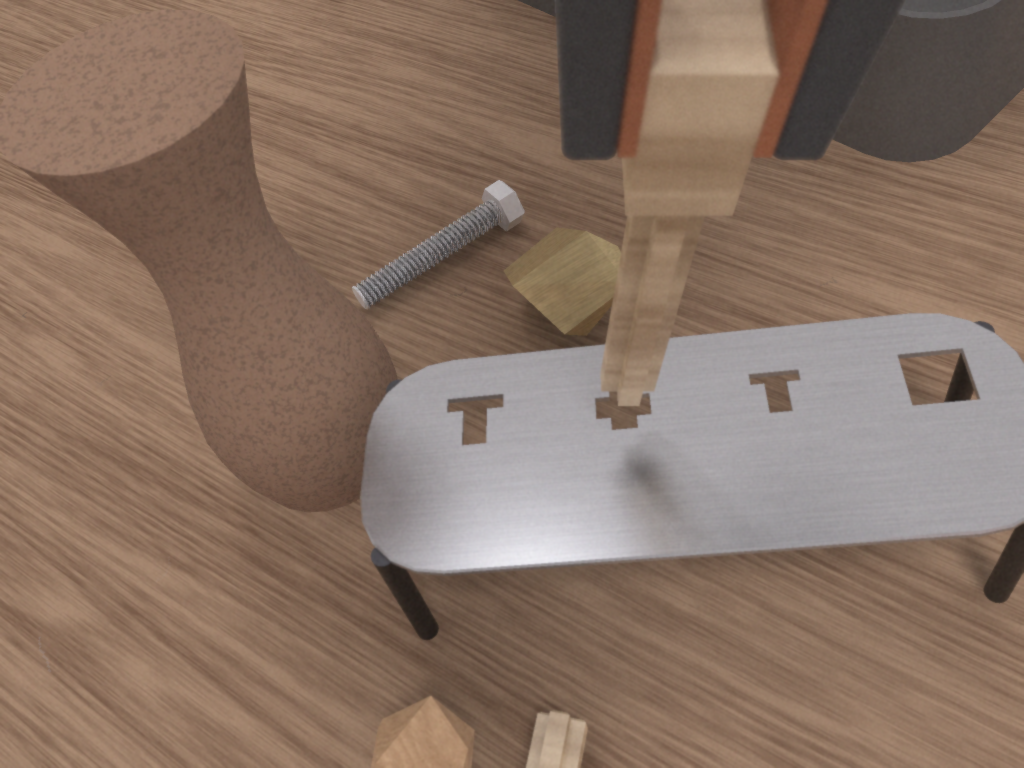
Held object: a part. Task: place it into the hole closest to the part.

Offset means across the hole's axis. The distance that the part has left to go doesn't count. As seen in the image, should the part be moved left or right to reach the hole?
Left
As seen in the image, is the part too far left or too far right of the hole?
Too far right
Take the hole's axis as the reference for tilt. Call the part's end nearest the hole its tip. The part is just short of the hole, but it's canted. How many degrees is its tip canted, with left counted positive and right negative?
+8.9°
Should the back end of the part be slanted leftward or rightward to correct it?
It should be slanted leftward.
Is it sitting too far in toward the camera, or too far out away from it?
Too far in toward the camera
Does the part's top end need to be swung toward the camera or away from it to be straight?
The top end needs to be swung away from the camera.
